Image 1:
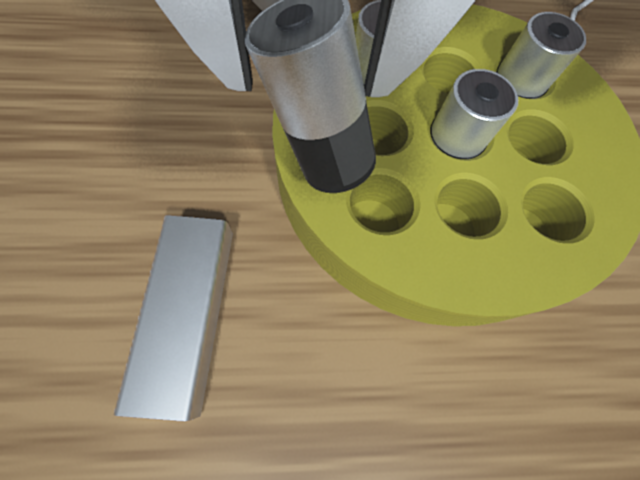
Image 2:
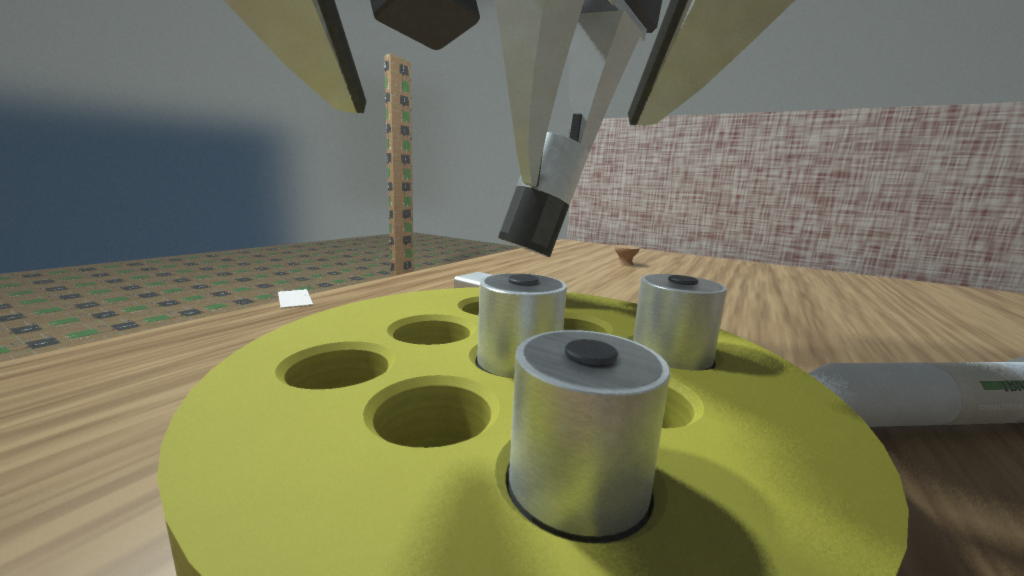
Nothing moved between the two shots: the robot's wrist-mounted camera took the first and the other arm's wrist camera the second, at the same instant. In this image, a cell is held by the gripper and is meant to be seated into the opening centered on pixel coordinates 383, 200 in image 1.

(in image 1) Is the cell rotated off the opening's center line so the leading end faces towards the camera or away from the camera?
towards
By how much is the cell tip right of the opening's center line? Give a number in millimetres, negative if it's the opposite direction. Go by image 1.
-20.2
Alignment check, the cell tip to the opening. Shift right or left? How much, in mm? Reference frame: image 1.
right, 20.2 mm
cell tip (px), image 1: (339, 164)
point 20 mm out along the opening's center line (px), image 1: (395, 174)
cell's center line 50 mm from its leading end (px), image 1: (295, 20)
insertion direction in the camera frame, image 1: [-0.05, 0.36, 0.93]
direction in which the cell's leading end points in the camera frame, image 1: [0.25, 0.50, 0.83]
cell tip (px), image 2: (523, 248)
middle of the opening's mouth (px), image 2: (493, 305)
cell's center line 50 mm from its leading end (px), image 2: (562, 144)
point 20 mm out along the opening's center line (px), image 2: (495, 260)
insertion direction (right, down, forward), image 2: [-0.05, 0.97, 0.25]
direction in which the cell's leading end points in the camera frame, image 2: [-0.35, 0.93, 0.07]
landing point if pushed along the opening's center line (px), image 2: (521, 296)
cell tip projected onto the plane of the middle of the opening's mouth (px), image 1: (333, 195)
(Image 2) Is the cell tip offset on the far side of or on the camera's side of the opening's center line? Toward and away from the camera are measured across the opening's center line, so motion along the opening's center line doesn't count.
far side
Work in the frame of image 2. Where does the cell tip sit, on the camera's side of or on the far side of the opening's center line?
far side
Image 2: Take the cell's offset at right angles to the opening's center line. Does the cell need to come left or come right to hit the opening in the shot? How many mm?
Left, 12.3 mm
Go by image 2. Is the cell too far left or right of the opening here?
right
